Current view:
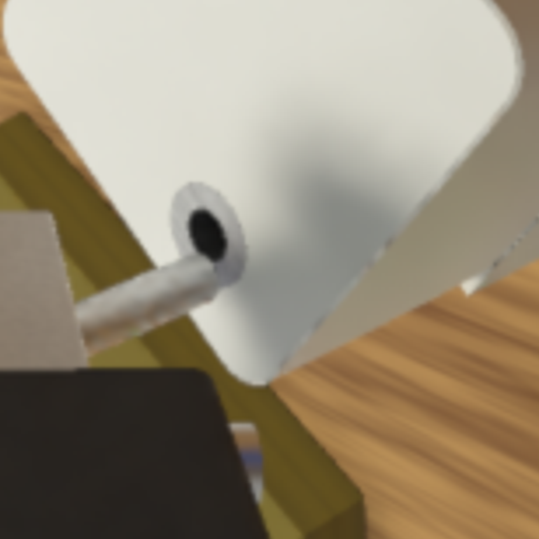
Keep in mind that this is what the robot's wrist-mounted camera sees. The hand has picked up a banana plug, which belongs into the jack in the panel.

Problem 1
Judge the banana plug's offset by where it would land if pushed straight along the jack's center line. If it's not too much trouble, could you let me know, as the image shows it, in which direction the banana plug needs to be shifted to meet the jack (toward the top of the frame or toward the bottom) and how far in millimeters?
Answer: Toward the top of the frame, 2.8 mm

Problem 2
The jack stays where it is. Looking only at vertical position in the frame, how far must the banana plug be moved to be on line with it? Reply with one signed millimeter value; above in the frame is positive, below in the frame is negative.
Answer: +2.8 mm

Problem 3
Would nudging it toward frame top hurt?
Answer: No
